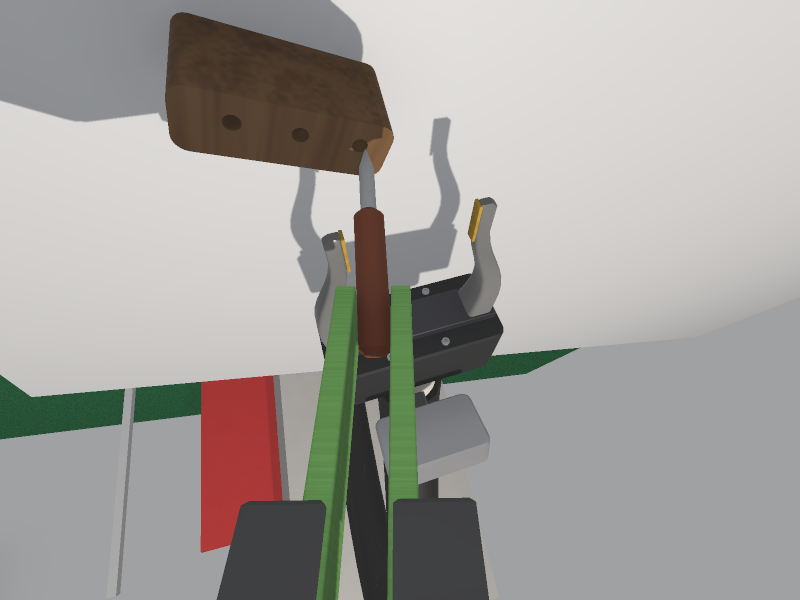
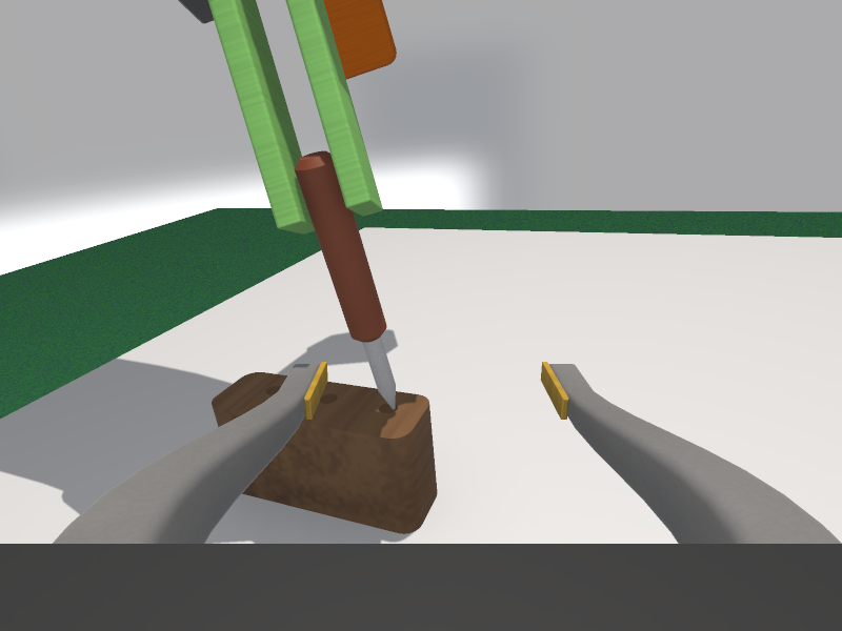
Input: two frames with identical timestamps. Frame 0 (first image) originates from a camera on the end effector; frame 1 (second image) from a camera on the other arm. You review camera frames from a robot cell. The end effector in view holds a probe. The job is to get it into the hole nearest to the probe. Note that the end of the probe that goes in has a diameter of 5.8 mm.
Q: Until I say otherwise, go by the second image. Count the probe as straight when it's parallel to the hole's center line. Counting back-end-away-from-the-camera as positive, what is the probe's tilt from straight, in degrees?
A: -5 degrees
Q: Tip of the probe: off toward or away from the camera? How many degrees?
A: Away, 5°
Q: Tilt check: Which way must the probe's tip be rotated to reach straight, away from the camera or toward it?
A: The tip must be rotated 5° toward the camera.
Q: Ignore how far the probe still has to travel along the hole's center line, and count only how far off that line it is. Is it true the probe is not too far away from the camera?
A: Yes
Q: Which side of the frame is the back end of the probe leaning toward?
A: Left
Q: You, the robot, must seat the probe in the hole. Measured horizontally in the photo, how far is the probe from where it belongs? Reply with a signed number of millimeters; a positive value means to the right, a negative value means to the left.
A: +2 mm
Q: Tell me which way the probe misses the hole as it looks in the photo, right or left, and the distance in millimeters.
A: Right, 2 millimeters
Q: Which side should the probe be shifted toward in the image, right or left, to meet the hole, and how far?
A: Left, 2 mm
